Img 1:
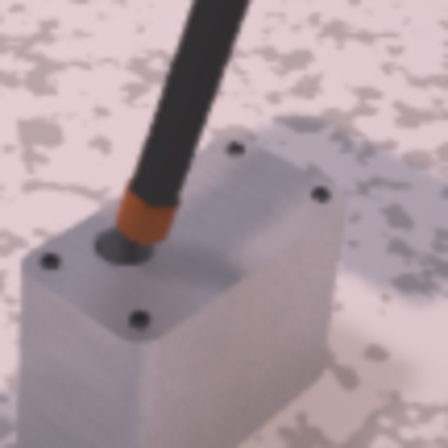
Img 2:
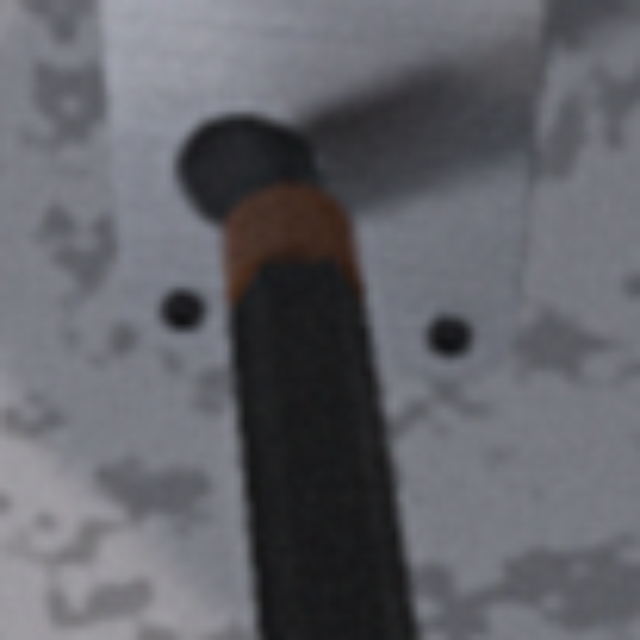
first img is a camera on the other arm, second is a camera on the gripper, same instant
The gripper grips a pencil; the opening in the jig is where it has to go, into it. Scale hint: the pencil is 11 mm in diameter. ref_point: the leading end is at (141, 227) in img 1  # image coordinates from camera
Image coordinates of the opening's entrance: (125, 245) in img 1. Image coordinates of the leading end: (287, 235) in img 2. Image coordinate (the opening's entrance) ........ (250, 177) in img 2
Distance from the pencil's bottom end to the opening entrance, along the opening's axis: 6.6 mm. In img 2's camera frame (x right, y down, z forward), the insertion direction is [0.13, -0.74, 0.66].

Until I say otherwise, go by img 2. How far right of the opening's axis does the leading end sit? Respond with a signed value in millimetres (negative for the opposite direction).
4
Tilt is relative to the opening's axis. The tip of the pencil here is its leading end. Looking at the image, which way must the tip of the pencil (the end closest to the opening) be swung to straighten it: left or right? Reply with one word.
right
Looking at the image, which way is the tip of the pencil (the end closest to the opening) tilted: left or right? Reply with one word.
left
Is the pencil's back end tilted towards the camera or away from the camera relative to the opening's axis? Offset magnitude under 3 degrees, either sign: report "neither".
towards
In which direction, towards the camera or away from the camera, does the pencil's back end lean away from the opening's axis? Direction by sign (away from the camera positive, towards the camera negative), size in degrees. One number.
-6.0
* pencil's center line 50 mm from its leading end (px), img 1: (215, 17)
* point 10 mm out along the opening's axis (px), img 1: (127, 202)
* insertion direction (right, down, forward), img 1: [-0.06, 0.91, 0.41]
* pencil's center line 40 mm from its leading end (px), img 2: (331, 583)
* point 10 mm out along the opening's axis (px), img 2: (231, 257)
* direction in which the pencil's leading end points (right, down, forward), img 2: [-0.08, -0.70, 0.70]
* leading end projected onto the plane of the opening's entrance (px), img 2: (299, 183)
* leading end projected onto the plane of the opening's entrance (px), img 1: (139, 255)
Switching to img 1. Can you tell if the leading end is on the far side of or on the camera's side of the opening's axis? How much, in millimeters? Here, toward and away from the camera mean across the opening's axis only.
camera's side, 3 mm
